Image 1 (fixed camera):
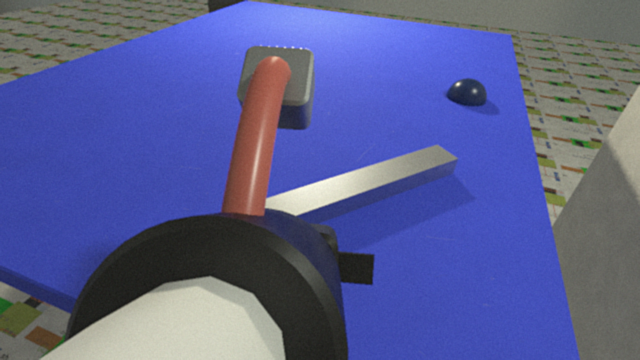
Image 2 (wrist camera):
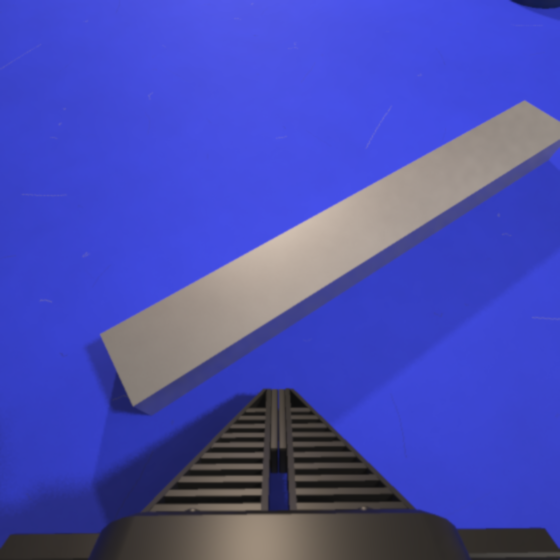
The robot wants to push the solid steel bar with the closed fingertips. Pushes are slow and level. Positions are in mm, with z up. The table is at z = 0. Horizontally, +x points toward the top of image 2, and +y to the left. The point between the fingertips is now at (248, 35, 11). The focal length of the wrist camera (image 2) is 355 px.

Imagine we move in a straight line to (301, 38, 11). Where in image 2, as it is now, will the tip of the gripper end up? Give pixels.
(272, 277)

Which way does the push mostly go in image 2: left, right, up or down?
up

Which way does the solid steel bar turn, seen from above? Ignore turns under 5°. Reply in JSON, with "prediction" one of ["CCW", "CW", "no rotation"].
{"prediction": "CW"}

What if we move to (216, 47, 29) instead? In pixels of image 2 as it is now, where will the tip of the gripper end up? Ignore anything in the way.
(236, 504)
